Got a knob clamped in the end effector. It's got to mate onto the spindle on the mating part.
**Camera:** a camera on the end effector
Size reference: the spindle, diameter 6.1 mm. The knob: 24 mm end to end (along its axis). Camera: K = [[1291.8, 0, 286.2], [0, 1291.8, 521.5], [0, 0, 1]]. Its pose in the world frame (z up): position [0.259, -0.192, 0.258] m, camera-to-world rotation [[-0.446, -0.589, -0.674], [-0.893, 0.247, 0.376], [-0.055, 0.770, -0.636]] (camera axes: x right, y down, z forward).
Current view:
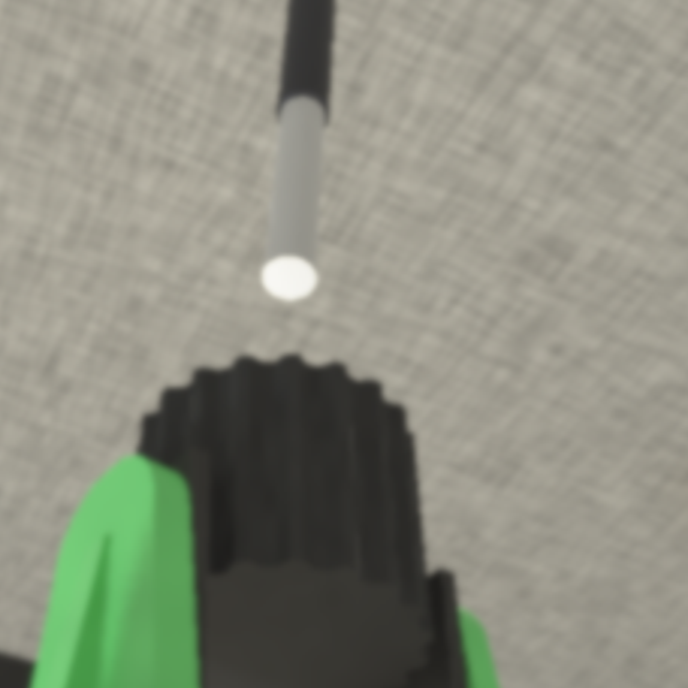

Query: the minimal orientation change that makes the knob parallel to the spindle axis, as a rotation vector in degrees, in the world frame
[-2, 4, 0]
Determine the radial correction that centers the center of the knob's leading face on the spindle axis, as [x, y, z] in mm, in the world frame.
[-0.1, 0.1, 0.0]
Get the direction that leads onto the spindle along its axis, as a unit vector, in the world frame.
[0.00, 0.00, -1.00]
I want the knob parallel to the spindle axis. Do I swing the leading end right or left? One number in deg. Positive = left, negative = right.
-4
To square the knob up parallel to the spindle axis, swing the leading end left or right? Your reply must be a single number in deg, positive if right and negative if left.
4
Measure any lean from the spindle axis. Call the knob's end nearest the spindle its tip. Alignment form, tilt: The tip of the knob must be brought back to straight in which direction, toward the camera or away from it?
The tip must be brought back 3° away from the camera.
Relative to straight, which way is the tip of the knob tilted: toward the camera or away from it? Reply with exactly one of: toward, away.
toward
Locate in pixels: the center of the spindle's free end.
(289, 278)
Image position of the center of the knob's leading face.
(275, 449)
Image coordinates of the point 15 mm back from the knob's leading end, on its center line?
(277, 568)
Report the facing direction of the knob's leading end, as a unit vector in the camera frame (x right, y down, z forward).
[-0.01, -0.80, 0.60]
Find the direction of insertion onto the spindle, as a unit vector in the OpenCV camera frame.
[0.05, -0.77, 0.64]
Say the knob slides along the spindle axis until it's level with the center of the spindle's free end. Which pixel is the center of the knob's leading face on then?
(290, 277)
